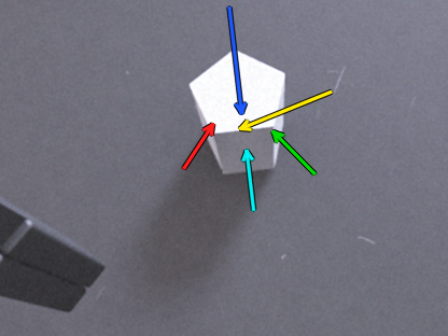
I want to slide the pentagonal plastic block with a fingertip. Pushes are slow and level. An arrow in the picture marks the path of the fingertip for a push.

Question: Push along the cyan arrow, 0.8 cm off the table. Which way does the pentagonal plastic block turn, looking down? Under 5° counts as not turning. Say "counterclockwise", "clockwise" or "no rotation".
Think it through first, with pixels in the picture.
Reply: The push goes from (253, 209) to (246, 151).
In the picture, it goes mostly up.
The center of mass is at (242, 118). Projected to the push's height, it's at (244, 132).
The push's line passes through the center of mass.
Pushing up, through the center of mass, slides it with almost no turn.
Answer: no rotation
